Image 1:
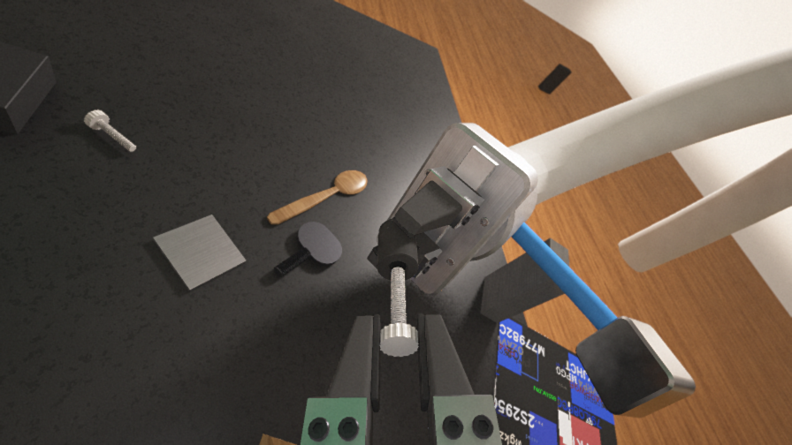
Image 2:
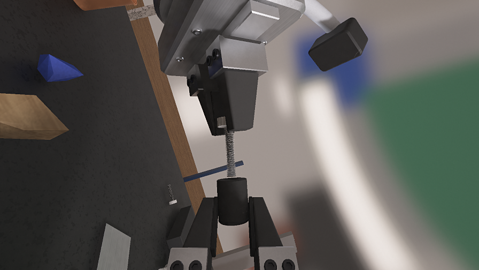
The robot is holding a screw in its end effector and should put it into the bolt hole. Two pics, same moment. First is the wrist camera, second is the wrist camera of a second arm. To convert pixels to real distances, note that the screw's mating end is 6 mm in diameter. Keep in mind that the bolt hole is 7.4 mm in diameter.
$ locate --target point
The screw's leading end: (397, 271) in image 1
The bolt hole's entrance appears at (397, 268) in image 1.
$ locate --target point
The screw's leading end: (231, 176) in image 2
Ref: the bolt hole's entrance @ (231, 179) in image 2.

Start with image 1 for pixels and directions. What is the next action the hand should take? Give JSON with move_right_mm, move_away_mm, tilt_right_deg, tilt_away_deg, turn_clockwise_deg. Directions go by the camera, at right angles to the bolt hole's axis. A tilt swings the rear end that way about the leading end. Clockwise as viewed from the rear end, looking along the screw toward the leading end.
{"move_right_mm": 0.0, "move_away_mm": 0.0, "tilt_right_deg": 0, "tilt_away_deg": 0, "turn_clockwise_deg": 0}
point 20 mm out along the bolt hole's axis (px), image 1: (398, 305)
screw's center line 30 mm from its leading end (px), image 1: (398, 331)
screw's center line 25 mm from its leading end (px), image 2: (229, 135)
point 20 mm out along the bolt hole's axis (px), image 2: (229, 146)
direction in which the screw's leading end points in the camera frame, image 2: [0.06, 0.99, -0.10]
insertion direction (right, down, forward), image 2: [0.06, 0.99, -0.10]
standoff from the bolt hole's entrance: 1.7 mm
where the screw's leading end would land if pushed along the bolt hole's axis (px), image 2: (231, 179)
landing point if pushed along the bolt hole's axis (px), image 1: (397, 268)
